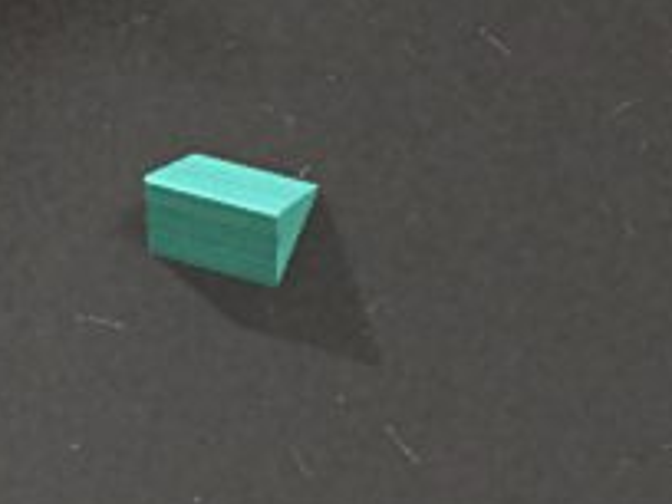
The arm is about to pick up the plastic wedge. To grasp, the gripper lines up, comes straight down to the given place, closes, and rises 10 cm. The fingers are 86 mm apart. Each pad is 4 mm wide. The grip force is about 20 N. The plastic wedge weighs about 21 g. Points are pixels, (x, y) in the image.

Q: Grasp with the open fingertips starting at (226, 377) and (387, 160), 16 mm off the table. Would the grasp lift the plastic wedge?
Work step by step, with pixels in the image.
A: Way in: clear.
Between the pads: nothing. They close 8 mm to the side of it.
Answer: No
